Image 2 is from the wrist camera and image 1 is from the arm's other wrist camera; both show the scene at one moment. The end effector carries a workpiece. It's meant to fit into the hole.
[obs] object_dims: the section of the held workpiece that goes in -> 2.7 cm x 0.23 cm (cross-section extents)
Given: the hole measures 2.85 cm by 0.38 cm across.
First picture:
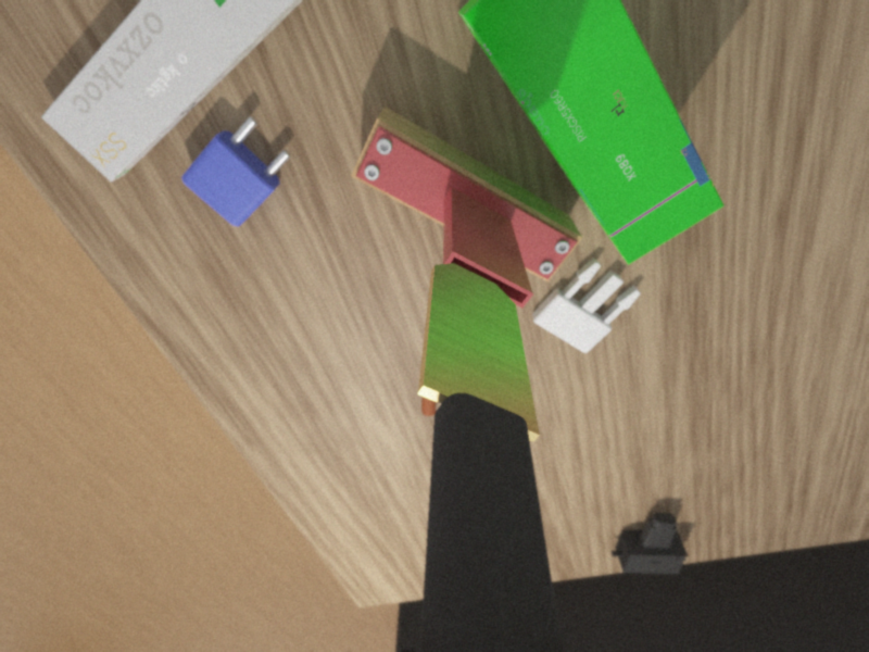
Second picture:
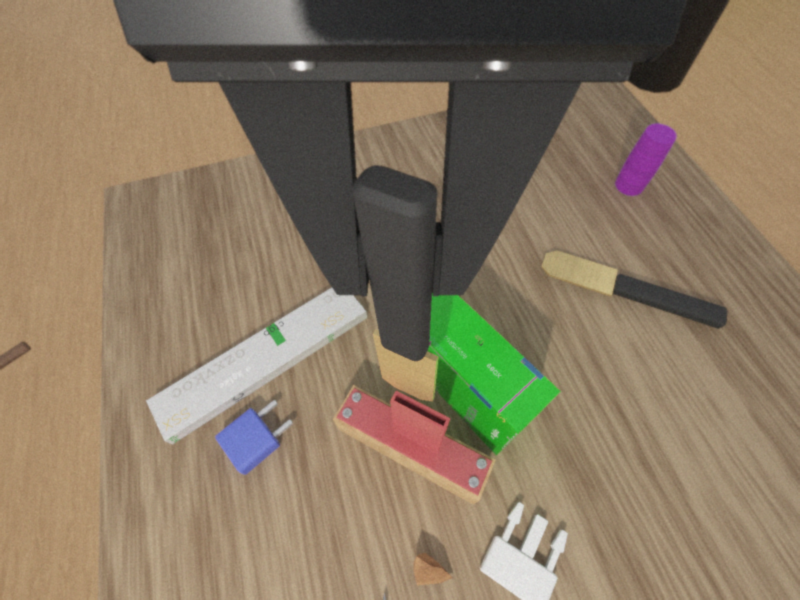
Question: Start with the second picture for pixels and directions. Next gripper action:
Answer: Move the workpiece 0.0063 m to the right and 0.0061 m nearer to the camera. Then guide it straight in.
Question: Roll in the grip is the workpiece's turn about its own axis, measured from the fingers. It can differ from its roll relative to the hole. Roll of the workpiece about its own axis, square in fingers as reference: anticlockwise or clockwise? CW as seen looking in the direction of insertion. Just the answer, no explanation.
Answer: clockwise
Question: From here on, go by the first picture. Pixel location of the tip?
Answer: (473, 275)
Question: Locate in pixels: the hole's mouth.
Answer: (488, 280)
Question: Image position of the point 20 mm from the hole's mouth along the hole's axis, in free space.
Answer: (494, 313)
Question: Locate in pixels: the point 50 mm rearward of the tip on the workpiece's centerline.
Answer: (478, 383)
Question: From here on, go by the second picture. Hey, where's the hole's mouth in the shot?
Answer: (419, 409)
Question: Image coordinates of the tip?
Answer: (408, 392)
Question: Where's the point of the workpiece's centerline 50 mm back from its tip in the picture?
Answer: (405, 354)
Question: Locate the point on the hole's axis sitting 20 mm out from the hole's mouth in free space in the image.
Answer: (421, 398)
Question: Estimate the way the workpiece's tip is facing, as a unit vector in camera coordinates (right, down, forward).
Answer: [0.04, 0.49, 0.87]
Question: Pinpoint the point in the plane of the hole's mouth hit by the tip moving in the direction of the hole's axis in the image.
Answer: (408, 397)
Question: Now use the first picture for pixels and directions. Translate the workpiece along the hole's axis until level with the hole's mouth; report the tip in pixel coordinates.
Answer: (472, 262)
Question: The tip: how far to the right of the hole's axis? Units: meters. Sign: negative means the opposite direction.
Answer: -0.0046
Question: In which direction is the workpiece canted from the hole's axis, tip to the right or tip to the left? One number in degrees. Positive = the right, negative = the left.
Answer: 1
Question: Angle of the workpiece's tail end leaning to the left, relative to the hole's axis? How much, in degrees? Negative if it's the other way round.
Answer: 1
